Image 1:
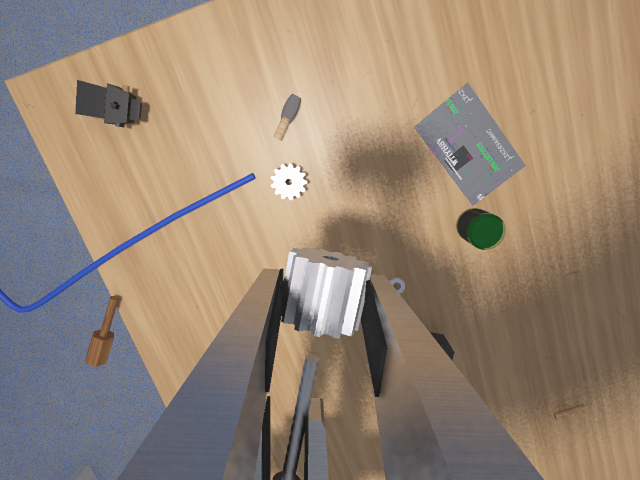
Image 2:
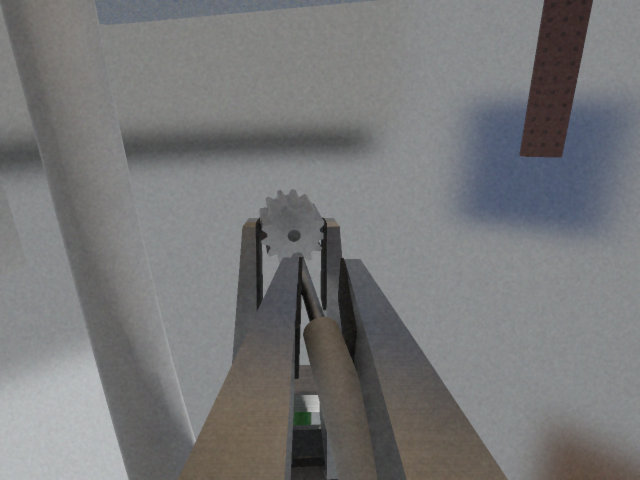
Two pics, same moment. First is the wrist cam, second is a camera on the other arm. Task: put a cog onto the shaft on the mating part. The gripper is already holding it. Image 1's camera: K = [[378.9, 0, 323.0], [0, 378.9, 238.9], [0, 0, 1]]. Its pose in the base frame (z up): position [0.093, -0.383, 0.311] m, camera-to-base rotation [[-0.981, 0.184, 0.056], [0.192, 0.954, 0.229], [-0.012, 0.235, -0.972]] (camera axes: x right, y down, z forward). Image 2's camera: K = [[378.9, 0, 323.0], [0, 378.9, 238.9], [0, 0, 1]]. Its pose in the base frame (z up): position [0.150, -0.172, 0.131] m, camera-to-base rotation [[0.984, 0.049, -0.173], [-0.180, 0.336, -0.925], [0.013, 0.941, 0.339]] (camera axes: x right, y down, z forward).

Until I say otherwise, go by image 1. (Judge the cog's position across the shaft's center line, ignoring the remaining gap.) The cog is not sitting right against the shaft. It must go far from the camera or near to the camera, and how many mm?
Near to the camera, by 4.5 mm.
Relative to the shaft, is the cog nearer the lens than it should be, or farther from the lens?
Farther
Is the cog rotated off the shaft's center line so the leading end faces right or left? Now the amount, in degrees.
0.0°
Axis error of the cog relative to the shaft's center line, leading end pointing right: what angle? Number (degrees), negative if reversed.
0.0
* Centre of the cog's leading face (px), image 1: [318, 320]
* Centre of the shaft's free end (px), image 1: [312, 358]
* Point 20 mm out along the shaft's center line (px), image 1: [323, 304]
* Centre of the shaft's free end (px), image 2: [297, 257]
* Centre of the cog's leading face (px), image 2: [294, 235]
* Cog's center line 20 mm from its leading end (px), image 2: [288, 219]
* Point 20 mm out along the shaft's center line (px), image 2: [291, 238]
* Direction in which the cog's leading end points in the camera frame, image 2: [0.21, 0.41, -0.89]
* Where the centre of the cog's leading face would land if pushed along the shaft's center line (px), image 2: [298, 247]
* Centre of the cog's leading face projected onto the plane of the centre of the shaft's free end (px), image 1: [311, 352]
